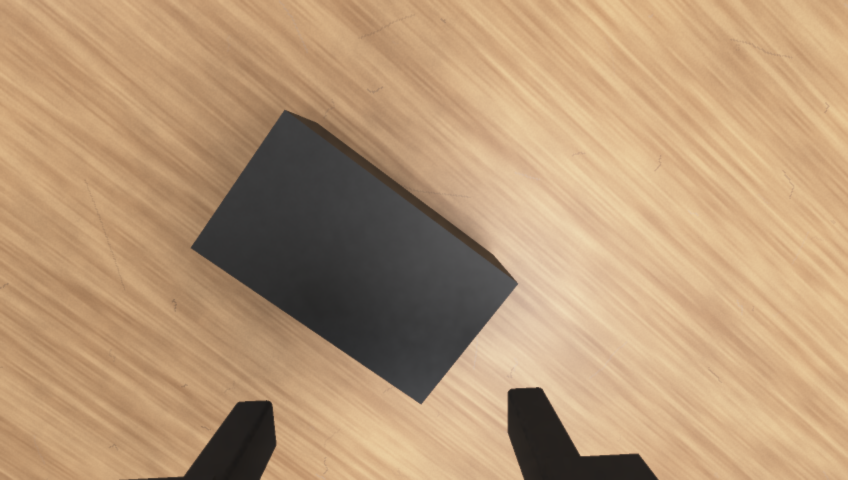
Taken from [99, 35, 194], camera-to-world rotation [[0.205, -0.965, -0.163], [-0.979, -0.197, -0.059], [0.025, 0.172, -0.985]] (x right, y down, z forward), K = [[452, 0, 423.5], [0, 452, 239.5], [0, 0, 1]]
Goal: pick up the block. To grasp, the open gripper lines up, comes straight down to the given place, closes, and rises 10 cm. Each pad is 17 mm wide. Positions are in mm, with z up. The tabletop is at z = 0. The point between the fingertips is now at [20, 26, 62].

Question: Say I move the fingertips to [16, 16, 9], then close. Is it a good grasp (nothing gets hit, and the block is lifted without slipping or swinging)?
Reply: No.

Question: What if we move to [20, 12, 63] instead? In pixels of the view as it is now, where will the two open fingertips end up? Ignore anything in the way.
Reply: [318, 431] and [548, 420]

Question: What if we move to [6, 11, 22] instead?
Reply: [337, 402] and [514, 394]

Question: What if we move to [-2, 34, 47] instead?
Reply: [256, 449] and [461, 439]

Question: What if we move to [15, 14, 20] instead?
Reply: [333, 378] and [510, 369]

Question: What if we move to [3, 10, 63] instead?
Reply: [317, 479] and [543, 467]

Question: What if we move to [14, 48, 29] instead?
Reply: [241, 377] and [429, 368]

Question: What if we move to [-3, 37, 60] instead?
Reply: [232, 473] and [455, 461]
